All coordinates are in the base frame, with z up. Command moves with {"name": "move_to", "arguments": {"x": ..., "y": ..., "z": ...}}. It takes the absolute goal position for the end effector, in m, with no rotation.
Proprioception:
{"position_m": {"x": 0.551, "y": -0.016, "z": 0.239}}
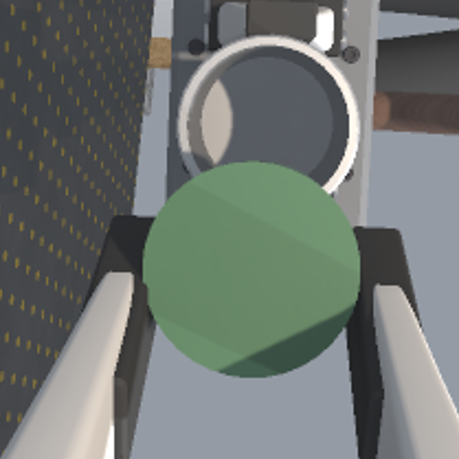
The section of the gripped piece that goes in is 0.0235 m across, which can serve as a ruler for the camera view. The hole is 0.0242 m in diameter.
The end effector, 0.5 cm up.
{"name": "move_to", "arguments": {"x": 0.551, "y": -0.016, "z": 0.244}}
